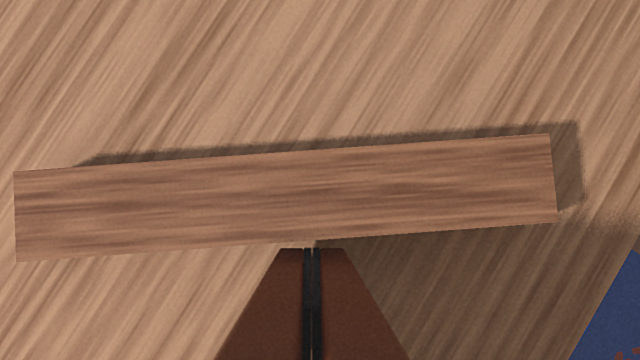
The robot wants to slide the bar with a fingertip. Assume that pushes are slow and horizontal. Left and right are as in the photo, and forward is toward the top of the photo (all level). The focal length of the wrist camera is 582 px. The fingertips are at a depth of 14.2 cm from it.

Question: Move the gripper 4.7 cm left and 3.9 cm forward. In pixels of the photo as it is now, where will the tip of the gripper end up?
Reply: [123, 117]

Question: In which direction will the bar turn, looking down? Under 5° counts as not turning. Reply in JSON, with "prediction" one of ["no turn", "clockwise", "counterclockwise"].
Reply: {"prediction": "clockwise"}
